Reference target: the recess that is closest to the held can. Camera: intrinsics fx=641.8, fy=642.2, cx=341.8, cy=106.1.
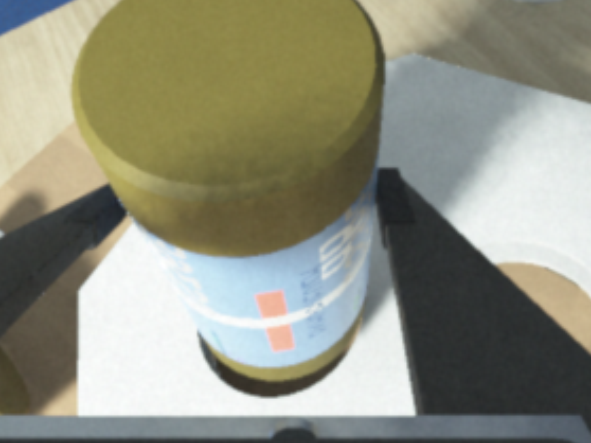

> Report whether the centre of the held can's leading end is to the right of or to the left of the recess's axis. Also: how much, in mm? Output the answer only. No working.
Right, 4.3 mm
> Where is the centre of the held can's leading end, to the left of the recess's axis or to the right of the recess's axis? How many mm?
Right, 4.3 mm
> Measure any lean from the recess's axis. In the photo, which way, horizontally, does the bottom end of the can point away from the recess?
Left
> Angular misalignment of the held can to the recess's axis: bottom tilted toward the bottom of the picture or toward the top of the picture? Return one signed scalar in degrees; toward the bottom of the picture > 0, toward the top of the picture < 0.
-3.5
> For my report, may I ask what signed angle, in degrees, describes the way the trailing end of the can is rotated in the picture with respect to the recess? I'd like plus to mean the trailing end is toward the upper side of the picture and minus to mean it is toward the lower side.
-3.5°
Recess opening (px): x=278, y=307
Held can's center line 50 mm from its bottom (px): x=267, y=229
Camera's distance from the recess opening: 24.5 cm
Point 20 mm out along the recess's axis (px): x=264, y=285
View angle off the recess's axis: 26.5°
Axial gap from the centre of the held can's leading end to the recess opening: 14.1 mm
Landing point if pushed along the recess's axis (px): x=290, y=307
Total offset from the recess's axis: 4.3 mm
